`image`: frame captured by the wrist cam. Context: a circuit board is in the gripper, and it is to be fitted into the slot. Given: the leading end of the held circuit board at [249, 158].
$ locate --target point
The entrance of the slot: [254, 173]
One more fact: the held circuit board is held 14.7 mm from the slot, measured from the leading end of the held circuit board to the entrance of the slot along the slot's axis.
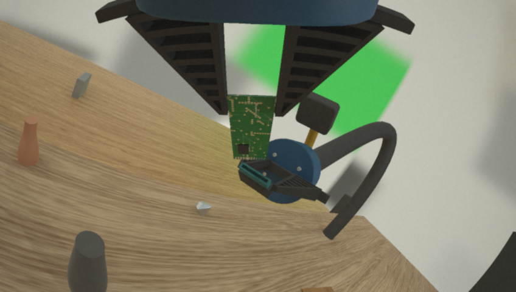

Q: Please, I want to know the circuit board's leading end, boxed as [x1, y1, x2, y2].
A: [233, 157, 266, 160]

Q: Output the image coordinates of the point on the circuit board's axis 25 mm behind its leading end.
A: [250, 141]

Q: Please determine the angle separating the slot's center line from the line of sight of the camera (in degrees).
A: 30

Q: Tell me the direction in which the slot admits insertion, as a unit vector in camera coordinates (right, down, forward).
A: [0.05, 0.60, 0.80]

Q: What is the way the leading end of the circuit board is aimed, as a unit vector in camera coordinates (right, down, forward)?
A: [-0.05, 0.54, 0.84]

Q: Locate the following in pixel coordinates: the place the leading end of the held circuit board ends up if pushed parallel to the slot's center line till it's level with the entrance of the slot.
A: [251, 168]

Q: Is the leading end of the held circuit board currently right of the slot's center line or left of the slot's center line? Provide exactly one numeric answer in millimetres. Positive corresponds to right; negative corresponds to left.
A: -2.0

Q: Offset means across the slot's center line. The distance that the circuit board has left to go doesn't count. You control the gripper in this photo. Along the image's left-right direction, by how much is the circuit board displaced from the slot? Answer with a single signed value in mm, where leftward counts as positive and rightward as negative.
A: +2.0 mm

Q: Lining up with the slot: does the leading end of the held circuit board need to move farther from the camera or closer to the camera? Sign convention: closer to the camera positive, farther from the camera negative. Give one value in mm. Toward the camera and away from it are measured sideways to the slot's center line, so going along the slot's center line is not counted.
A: 5.1

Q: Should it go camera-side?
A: Yes.

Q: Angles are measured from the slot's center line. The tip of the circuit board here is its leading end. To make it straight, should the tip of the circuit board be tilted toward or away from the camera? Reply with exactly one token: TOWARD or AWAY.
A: TOWARD

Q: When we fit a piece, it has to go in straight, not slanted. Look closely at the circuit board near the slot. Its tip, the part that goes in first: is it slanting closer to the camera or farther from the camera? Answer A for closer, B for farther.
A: B

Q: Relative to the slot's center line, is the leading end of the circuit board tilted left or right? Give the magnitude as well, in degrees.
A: 5° left

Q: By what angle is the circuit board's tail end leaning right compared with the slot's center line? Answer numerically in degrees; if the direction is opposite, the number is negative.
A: 5

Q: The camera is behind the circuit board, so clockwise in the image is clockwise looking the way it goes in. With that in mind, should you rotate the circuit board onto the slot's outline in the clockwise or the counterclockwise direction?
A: Rotate it in the clockwise direction.

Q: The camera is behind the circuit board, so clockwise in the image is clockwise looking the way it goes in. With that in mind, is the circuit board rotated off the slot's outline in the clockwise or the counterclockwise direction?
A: It's rotated off in the counterclockwise direction.
